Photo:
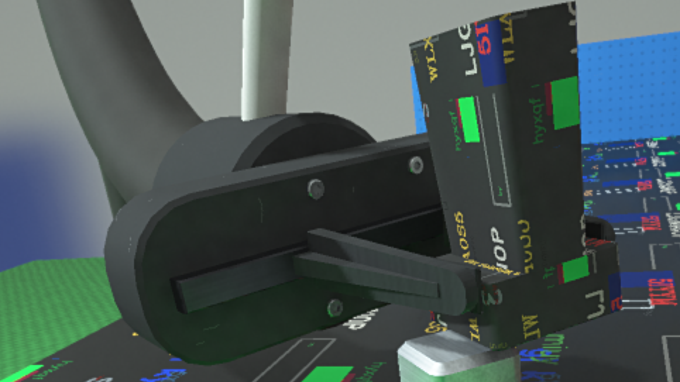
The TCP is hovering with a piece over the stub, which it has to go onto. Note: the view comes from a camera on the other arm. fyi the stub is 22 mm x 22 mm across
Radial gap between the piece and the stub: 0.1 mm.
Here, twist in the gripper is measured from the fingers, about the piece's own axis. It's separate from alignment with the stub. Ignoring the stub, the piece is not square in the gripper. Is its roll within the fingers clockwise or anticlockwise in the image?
Clockwise
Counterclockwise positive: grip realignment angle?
+15°
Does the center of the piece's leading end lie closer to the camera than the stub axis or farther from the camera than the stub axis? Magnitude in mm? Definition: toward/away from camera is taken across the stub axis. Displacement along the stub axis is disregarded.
farther, 11 mm
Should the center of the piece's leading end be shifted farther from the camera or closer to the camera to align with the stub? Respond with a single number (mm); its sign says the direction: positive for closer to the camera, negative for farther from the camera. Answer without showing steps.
11
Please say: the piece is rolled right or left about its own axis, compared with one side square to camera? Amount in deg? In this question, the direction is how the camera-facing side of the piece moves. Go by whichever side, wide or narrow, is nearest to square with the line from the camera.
right, 30 degrees
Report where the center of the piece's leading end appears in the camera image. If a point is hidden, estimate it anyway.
(521, 314)
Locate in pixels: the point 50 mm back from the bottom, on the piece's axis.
(492, 87)
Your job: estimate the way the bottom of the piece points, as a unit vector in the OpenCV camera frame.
[0.19, 0.91, 0.37]
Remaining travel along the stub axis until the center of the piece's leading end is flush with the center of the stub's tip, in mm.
2 mm
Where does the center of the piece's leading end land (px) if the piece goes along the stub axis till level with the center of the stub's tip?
(522, 321)
